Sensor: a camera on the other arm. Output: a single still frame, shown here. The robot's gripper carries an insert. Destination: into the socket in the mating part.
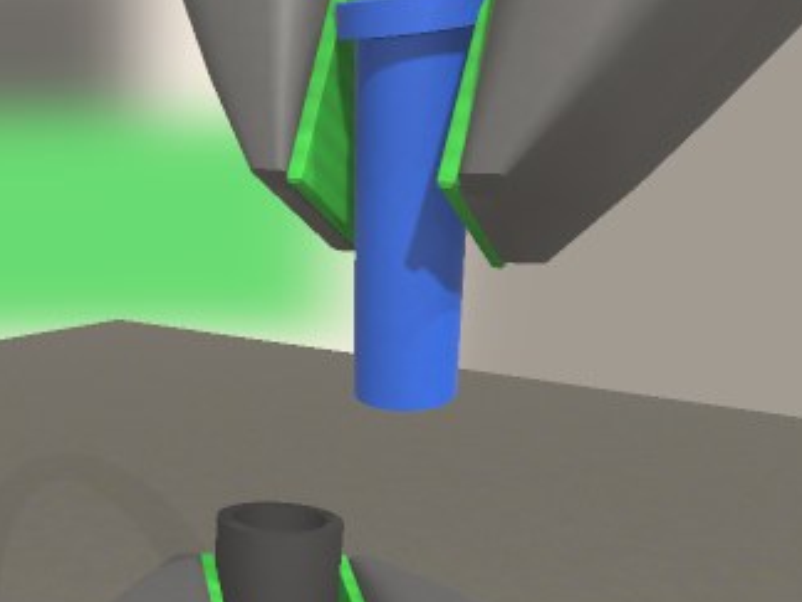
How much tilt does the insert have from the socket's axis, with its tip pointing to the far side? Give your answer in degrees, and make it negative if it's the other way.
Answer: 15
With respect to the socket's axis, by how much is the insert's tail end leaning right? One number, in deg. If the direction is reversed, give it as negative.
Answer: -4
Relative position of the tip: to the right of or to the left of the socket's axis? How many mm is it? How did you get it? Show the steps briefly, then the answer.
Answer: Tip at (404, 391), socket at (279, 518)
Gap along the axis ≈ 11.1 mm
Pushed straight in, it lands at (392, 534)
Its miss has a component of 113.3 px right
Scale that way ≈ 13.07 px/mm
Offset = 113.3 / 13.07 = 8.7 mm
Answer: right, 8.7 mm
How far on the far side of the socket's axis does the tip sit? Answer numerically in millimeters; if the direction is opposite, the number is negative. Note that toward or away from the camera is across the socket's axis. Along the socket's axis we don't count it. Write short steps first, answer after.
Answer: Tip at (404, 391), socket at (279, 518)
Gap along the axis ≈ 11.1 mm
Pushed straight in, it lands at (392, 534)
Its miss has a component of 6.7 px to the near side
Scale that way ≈ 3.46 px/mm
Offset = 6.7 / 3.46 = 1.9 mm
Answer: -1.9
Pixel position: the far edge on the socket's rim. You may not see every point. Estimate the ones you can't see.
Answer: (282, 506)
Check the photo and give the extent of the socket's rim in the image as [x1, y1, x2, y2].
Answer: [233, 505, 326, 531]
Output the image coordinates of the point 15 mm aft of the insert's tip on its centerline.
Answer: (410, 186)
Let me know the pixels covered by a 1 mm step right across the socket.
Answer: 12.5
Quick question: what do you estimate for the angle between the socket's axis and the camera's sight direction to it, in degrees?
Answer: 74°
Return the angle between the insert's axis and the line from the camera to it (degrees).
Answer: 67°
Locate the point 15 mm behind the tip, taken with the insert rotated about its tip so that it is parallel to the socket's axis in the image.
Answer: (422, 181)
